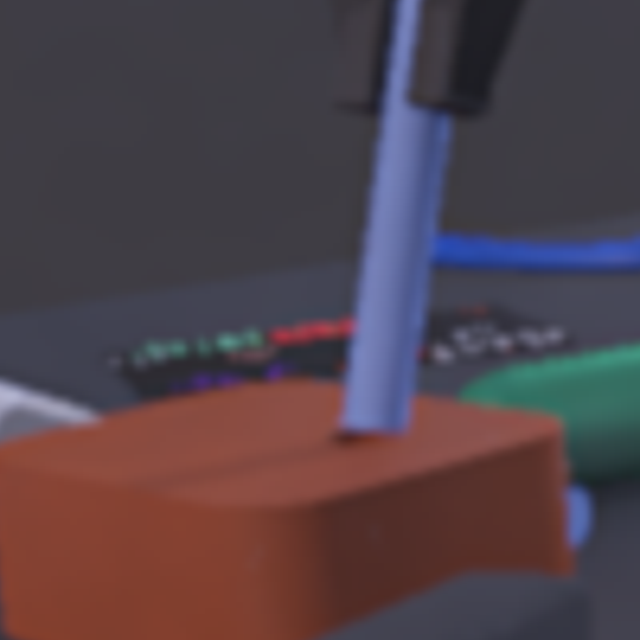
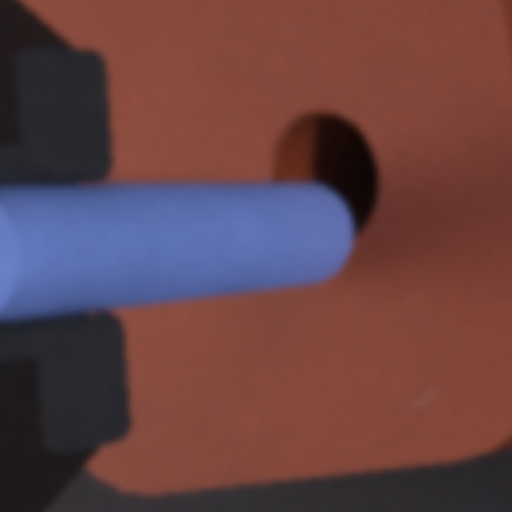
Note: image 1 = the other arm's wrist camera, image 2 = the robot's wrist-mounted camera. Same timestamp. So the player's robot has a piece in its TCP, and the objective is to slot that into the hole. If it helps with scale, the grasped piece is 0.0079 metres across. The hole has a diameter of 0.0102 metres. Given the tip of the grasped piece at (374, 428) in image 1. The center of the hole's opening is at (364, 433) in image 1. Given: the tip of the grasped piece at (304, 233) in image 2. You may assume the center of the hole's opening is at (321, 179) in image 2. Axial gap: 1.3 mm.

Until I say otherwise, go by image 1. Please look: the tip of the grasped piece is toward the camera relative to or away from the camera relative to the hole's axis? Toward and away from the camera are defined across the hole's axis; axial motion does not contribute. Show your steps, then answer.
Image 1: tip at (374, 428), hole at (364, 433)
Image 2: tip at (304, 233), hole at (321, 179)
Let g be the gap along the axis, d the offset away from image 1's camera, and s the offset to the right in image 1
s ≈ 1.2 mm
In image 1 it looks 0.4 mm out along the axis: 0.98 g + 0.21 d = 0.4
In image 2 it looks 4.0 mm across the axis (down is positive): -0.84 d + 0.54 s = 4.0
Solving: g = 1.3 mm, d = -4.0 mm
Answer: toward
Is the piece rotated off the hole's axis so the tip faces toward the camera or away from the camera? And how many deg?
10 degrees toward
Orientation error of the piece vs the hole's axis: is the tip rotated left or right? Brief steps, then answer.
Tip at (374, 428)
30 mm back along its center line: (407, 190)
If it were straight, that would be at (353, 189)
The difference has a component of 54.7 px right
At about 8.12 px/mm, that's 54.7 / 8.12 = 6.7 mm
Its back end leans asin(6.7 / 30) = 13° that way, so its tip points left
Answer: left
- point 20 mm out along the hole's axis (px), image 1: (350, 276)
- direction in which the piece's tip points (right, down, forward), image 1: [-0.13, 0.99, -0.06]
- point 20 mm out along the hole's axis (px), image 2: (153, 194)
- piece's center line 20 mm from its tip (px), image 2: (203, 240)
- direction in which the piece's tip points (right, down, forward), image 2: [0.40, -0.09, 0.91]
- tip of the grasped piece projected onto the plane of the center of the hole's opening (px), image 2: (314, 232)
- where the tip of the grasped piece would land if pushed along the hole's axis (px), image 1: (375, 438)
